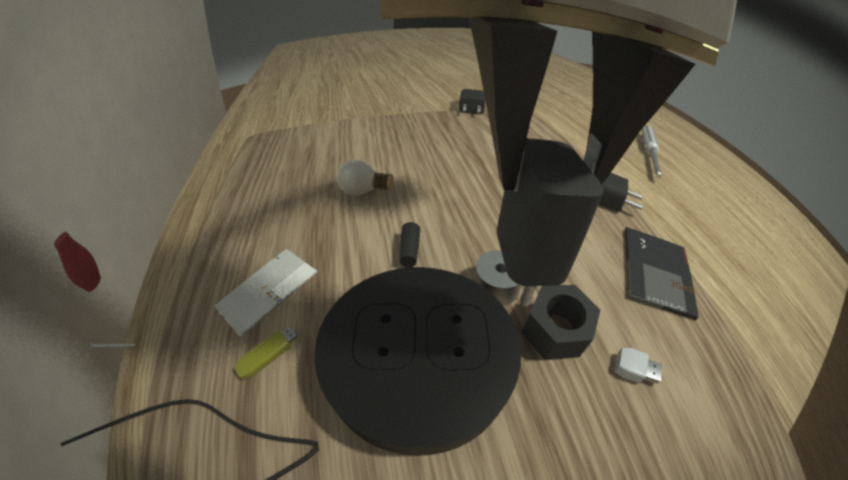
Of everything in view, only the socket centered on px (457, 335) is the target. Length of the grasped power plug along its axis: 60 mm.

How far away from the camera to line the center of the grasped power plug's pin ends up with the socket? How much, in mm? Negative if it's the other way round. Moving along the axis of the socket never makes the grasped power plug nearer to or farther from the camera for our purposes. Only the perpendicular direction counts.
-11.9

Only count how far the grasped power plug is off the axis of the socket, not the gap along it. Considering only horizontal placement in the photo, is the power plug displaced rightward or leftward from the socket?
It's displaced rightward.

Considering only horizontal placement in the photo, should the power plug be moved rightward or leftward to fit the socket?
It should be moved leftward.

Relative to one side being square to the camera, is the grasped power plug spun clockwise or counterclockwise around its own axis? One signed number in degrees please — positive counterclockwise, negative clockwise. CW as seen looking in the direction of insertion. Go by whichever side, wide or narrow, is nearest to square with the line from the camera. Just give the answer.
+26.7

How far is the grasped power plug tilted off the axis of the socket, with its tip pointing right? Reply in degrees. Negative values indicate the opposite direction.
-0.2

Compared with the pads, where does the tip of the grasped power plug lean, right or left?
left

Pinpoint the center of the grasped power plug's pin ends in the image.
(519, 285)

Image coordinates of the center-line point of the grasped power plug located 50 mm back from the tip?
(549, 187)

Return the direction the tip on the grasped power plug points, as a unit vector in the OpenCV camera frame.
[-0.02, 0.74, 0.67]

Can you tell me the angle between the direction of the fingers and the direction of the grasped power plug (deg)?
2.9 degrees

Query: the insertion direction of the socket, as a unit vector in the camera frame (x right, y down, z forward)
[-0.01, 0.73, 0.68]

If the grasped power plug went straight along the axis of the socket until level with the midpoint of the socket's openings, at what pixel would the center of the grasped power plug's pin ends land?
(504, 326)

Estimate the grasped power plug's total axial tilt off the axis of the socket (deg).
1.3 degrees
